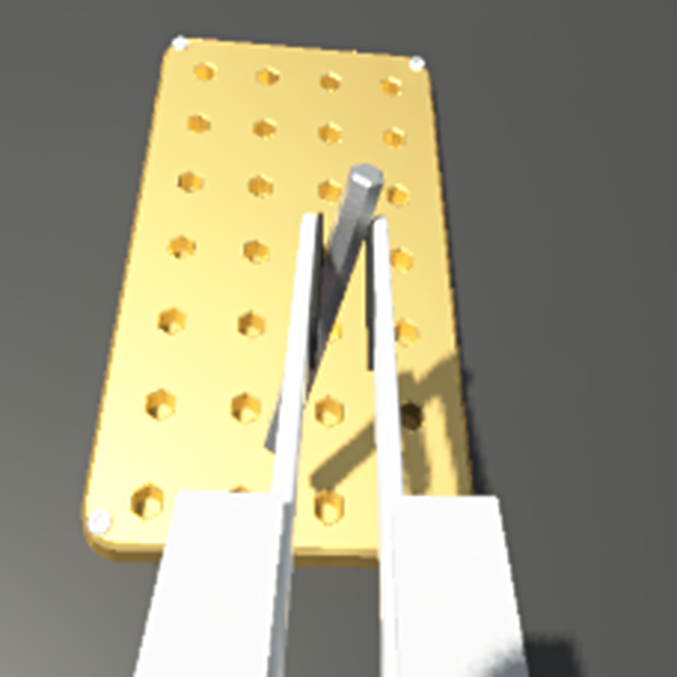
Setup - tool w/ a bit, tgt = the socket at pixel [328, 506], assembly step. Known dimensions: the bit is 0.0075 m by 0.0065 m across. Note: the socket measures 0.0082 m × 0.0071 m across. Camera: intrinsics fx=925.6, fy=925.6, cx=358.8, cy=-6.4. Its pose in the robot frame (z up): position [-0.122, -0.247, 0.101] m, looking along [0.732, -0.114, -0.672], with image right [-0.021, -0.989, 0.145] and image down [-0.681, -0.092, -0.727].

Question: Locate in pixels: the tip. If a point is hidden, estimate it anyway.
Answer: (276, 443)
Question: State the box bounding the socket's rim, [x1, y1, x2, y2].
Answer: [315, 490, 342, 522]
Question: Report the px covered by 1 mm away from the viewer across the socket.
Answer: 4.1
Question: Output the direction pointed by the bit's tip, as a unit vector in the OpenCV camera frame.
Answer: [-0.27, 0.87, 0.41]
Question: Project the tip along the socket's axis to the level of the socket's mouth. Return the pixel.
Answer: (263, 503)
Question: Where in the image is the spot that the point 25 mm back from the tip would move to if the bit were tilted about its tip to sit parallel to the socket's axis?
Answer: (286, 396)
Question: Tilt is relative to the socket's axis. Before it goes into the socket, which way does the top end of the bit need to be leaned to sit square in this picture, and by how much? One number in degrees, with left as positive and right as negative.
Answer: 3°
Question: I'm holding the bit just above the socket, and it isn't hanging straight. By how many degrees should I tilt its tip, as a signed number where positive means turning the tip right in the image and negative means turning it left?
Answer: 3°
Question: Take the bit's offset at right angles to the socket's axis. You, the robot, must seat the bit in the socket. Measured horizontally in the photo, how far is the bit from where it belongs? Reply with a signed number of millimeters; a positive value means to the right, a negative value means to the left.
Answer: -17 mm
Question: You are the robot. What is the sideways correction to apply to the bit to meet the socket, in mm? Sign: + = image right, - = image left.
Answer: +17 mm
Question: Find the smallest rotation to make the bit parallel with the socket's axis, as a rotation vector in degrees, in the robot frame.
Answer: [-8, -17, 0]
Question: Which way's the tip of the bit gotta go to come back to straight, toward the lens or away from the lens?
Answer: Away
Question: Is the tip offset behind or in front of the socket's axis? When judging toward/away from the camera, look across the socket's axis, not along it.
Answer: in front
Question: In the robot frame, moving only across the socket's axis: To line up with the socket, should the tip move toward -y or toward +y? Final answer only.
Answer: -y
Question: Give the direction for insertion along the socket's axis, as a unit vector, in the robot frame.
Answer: [0.00, 0.00, -1.00]
